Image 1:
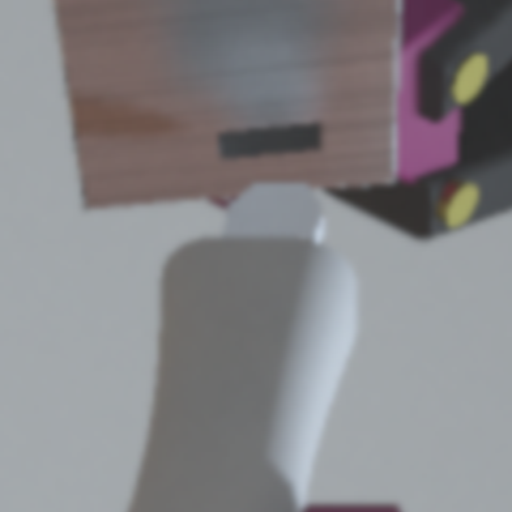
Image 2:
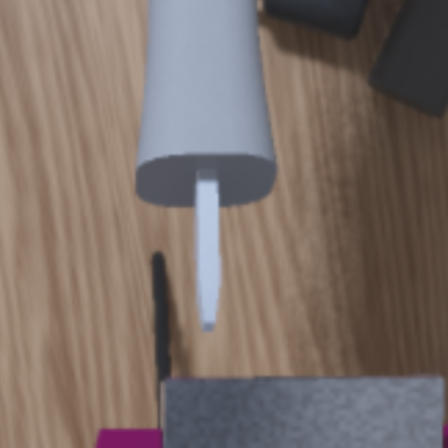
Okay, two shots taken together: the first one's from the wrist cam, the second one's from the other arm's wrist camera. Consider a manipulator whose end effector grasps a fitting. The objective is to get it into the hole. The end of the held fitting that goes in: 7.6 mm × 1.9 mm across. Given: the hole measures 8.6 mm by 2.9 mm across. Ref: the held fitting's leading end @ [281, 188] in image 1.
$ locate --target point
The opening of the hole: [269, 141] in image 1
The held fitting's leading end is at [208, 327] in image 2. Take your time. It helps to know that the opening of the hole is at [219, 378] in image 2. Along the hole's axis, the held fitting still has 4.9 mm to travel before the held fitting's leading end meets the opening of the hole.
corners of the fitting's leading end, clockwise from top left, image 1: [255, 183], [306, 183], [307, 193], [256, 193]
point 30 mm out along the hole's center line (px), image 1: [279, 391]
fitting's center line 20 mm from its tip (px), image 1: [247, 357]
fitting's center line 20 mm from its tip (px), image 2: [204, 123]
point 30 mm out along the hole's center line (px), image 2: [218, 59]
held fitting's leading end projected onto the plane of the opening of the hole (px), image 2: [208, 378]
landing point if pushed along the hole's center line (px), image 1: [279, 151]

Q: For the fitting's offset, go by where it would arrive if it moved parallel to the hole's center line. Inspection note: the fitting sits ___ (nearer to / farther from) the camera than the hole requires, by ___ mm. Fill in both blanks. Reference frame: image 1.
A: Farther from, 1.1 mm

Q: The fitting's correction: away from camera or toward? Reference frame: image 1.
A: Toward the camera.

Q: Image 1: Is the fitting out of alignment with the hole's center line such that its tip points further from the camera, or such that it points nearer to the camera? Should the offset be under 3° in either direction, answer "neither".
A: neither

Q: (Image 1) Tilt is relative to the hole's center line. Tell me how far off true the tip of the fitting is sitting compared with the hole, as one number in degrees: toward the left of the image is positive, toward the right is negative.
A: -9°

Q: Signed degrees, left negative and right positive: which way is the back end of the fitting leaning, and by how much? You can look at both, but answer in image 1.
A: -9°

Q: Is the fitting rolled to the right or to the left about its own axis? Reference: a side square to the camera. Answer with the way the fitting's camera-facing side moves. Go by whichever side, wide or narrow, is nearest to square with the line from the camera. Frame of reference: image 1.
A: left

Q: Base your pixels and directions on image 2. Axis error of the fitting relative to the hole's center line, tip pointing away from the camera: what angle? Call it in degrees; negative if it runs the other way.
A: -9

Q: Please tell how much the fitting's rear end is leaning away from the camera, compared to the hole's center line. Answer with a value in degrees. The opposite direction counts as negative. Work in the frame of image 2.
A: 9
